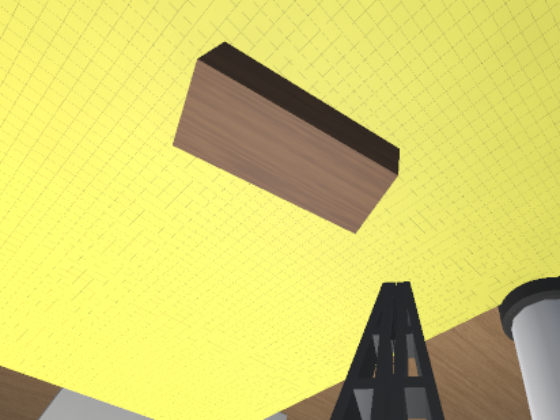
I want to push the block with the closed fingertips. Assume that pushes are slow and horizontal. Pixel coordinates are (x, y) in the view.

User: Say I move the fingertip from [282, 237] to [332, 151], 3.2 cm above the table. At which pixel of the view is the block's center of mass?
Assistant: [296, 147]

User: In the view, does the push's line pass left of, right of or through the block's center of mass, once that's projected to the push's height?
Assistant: Right of it

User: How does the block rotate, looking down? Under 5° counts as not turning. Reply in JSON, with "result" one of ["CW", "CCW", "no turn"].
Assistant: {"result": "CCW"}
